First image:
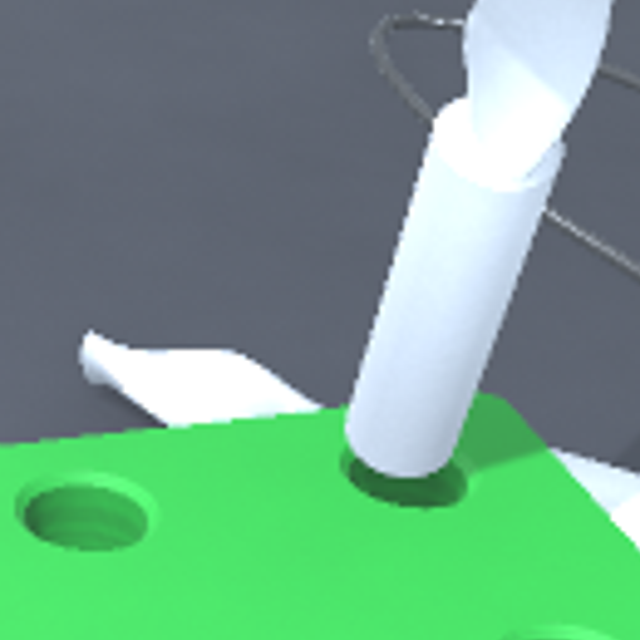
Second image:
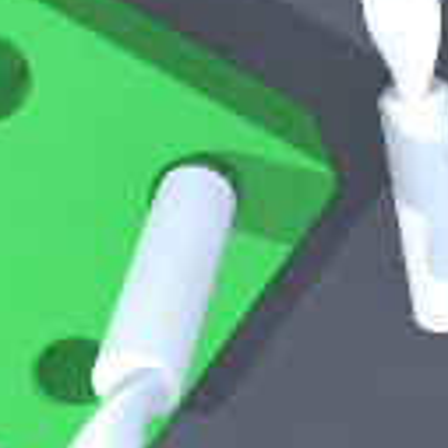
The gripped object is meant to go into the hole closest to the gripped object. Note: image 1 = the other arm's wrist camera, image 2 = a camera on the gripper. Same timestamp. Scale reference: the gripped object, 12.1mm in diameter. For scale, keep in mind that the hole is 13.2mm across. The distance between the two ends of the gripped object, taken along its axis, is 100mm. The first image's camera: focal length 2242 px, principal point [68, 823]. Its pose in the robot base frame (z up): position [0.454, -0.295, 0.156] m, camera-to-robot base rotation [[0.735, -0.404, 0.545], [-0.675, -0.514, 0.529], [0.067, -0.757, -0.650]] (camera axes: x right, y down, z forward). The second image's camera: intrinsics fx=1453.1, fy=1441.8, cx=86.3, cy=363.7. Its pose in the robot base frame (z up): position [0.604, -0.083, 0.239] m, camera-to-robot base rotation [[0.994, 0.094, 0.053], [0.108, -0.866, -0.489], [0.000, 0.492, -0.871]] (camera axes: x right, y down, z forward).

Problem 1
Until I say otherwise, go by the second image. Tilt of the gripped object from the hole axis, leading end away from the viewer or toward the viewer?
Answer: Toward
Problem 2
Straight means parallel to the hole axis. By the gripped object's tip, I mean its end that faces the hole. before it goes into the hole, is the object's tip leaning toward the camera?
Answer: yes
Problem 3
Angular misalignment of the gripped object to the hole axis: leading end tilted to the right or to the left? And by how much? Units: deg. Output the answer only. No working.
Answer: Right, 17°
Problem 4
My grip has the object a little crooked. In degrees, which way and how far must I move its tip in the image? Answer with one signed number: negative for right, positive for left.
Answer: 17°
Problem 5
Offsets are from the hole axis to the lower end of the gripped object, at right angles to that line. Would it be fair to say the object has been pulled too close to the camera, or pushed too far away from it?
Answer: pulled
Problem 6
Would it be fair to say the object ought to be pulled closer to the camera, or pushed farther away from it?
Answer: pushed
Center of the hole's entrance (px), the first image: [409, 469]
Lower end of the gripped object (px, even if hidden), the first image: [398, 440]
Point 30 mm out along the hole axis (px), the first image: [458, 214]
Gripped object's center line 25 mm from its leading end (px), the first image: [451, 281]
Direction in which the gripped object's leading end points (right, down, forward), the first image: [-0.09, 0.48, 0.87]
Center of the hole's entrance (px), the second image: [197, 198]
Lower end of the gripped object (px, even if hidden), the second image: [198, 193]
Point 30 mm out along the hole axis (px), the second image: [211, 282]
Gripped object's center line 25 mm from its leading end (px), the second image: [164, 296]
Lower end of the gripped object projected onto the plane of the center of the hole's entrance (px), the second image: [196, 186]
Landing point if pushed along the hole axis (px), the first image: [393, 462]
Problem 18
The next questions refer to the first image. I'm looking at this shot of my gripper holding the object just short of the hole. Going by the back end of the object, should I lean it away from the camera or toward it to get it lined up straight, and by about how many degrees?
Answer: Away from the camera, 20°
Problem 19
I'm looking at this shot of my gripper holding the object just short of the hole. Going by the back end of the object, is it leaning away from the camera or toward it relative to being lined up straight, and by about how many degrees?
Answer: Toward the camera, 20°
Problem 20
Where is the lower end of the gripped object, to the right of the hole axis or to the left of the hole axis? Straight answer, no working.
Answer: Left
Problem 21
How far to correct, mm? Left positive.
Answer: -1.9 mm
